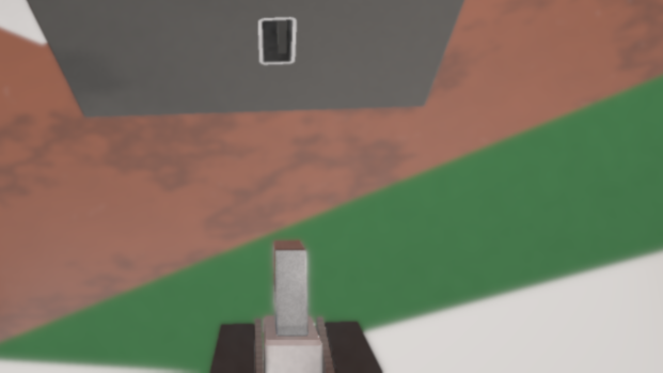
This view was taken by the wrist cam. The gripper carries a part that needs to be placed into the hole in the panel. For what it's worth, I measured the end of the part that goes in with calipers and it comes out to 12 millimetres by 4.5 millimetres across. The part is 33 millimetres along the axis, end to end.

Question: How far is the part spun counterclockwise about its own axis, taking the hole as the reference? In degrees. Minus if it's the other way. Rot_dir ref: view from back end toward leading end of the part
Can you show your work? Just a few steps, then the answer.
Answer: Across its leading end, its midline runs from (273, 244) to (303, 243)
Matched to the hole, that would run from (273, 243) to (303, 243)
So it's rolled about 1° clockwise
Final answer: -1

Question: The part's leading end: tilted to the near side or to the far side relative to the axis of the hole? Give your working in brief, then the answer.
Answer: If it were straight, the part would be seen about 72° from end-on
It's seen about 96° from end-on
Its back end leans 96 - 72 = 24° to the far side, so its leading end points to the near side
Final answer: near side

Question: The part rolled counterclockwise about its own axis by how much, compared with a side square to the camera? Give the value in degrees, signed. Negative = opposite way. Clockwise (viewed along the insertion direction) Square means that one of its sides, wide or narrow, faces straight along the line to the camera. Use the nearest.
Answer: -3

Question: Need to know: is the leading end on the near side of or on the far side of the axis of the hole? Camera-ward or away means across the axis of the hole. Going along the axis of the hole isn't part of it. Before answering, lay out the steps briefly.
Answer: Leading end at (288, 243), hole at (277, 41)
Gap along the axis ≈ 30.8 mm
Pushed straight in, it lands at (279, 67)
Its miss has a component of 26.2 px to the far side
Scale that way ≈ 3.24 px/mm
Offset = 26.2 / 3.24 = 8.1 mm
Final answer: far side

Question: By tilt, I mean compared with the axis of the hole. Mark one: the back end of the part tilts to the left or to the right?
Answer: left

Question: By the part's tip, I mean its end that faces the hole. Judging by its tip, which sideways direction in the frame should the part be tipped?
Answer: Left
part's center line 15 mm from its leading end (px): (290, 347)
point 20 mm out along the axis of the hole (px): (282, 155)
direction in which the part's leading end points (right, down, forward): [-0.01, -0.99, 0.11]
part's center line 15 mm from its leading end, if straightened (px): (294, 349)
